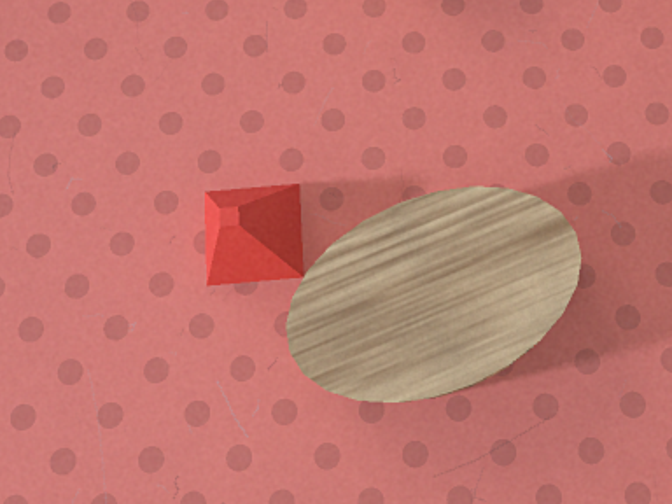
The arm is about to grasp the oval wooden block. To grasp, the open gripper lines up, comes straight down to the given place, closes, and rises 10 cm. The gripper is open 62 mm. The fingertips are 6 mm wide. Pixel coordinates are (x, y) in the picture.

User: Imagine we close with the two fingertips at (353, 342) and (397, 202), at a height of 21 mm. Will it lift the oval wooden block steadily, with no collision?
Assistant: No.
